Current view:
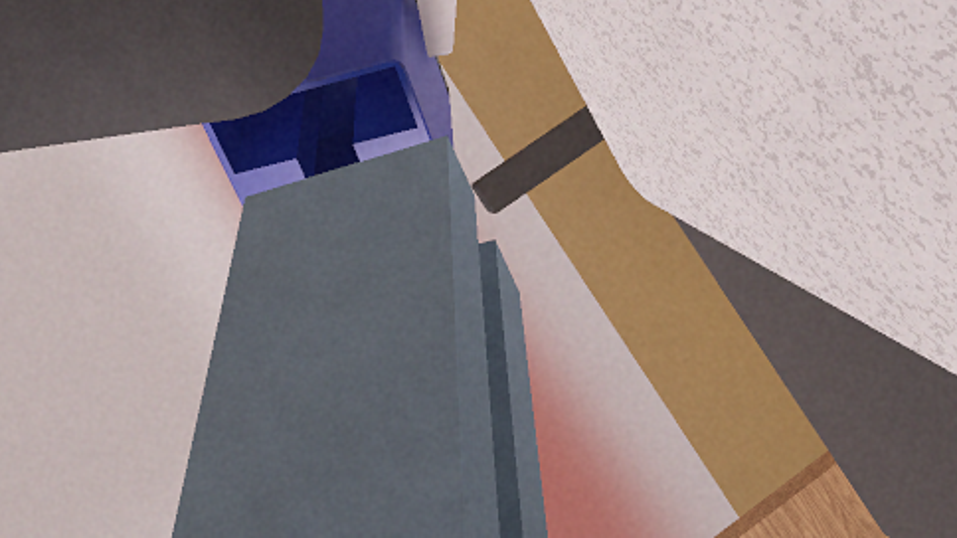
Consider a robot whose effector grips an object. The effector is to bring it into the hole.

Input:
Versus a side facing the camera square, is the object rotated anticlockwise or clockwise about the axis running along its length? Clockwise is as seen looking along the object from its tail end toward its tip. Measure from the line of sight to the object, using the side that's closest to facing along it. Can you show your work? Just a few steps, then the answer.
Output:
Across its tip, its midline runs from x=289, y=272 to x=485, y=217
Square to the camera, that would run from x=280, y=240 to x=490, y=250
So it's rolled about 24° anticlockwise
=> anticlockwise
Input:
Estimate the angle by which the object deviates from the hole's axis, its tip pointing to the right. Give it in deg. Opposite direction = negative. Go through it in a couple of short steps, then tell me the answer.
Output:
Tip at x=384, y=245
30 mm back along its center line: x=379, y=392
If it were straight, that would be at x=382, y=391
The difference has a component of 3.5 px to the left
At about 7.21 px/mm, that's 3.5 / 7.21 = 0.5 mm
Its tail end leans asin(0.5 / 30) = 1° that way, so its tip points to the right
=> 1
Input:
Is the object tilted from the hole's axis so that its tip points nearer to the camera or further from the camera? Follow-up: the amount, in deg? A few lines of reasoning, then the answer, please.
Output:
If it were straight, the object would be seen about 41° from end-on
It's seen about 42° from end-on
Its tail end leans 42 - 41 = 1° further from the camera, so its tip points nearer to the camera
=> 1 degree nearer
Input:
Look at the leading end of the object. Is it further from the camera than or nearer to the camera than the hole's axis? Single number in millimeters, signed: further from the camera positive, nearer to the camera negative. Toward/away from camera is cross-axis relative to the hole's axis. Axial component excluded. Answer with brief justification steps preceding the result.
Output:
Tip at x=384, y=245, hole at x=332, y=169
Gap along the axis ≈ 23.5 mm
Pushed straight in, it lands at x=386, y=158
Its miss has a component of 13.5 px nearer to the camera
Scale that way ≈ 4.38 px/mm
Offset = 13.5 / 4.38 = 3.1 mm
=> -3.1
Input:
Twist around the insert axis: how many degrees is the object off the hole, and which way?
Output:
4°, counterclockwise
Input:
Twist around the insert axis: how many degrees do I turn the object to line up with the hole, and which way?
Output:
4°, clockwise
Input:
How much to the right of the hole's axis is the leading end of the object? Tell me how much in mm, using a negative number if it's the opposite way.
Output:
9.8
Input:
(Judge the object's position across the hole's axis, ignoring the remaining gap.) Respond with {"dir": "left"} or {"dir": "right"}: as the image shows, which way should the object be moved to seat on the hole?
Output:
{"dir": "left"}
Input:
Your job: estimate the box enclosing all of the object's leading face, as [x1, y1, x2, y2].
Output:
[246, 142, 518, 335]
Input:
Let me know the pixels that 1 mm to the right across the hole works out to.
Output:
5.4
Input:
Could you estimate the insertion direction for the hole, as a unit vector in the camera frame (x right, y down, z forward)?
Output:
[0.05, -0.51, 0.86]
